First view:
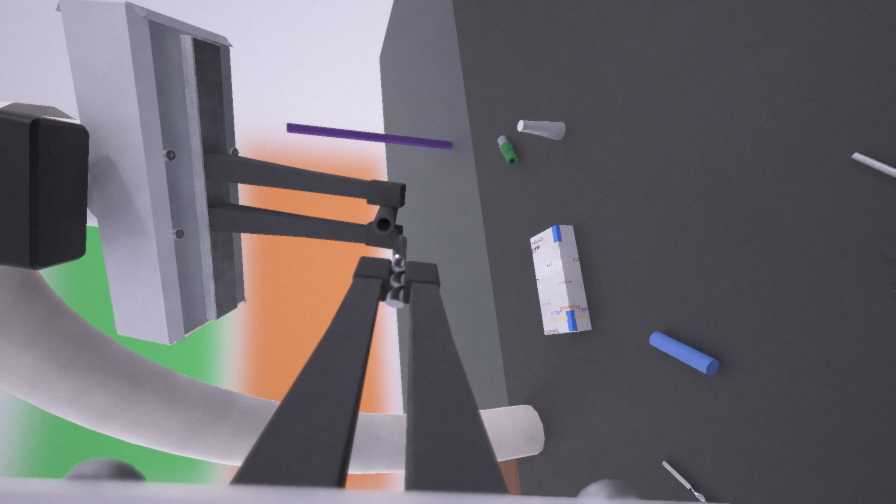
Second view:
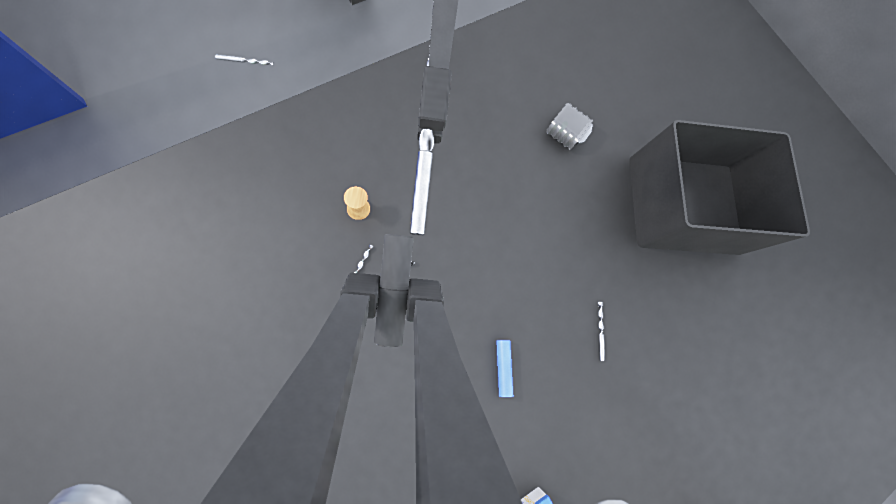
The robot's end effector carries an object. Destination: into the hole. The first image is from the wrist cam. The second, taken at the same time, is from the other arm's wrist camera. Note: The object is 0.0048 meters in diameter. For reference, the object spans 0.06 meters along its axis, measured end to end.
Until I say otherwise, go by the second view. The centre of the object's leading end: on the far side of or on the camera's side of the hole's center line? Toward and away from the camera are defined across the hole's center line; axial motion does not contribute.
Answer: Far side
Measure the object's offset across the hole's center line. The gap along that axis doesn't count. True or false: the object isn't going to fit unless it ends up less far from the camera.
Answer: True
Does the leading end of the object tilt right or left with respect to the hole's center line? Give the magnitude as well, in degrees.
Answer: 0°
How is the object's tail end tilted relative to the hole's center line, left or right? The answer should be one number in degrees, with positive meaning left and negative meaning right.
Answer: 0
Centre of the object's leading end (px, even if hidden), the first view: [401, 240]
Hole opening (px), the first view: [383, 224]
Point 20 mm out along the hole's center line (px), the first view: [379, 238]
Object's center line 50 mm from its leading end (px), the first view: [396, 289]
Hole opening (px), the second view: [399, 235]
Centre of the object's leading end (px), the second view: [417, 234]
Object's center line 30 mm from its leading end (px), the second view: [426, 141]
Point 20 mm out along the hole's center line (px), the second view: [406, 169]
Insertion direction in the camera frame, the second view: [-0.10, 0.99, 0.01]
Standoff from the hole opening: 1 mm
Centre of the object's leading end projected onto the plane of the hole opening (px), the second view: [416, 237]
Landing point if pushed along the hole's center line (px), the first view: [401, 239]
